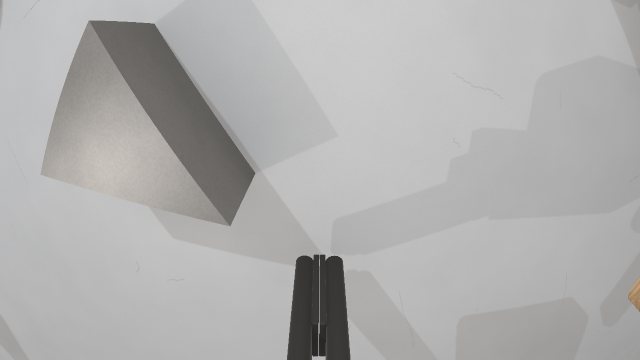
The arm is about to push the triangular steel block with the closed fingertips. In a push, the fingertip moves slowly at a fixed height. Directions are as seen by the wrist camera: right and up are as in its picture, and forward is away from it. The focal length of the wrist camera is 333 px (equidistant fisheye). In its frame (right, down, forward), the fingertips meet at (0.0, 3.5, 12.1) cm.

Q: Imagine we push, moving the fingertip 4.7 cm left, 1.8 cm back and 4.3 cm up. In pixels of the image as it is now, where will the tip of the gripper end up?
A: (177, 154)

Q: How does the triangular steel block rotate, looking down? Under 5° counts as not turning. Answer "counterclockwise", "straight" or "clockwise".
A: counterclockwise

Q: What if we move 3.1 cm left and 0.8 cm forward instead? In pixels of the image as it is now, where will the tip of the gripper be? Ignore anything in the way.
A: (242, 264)
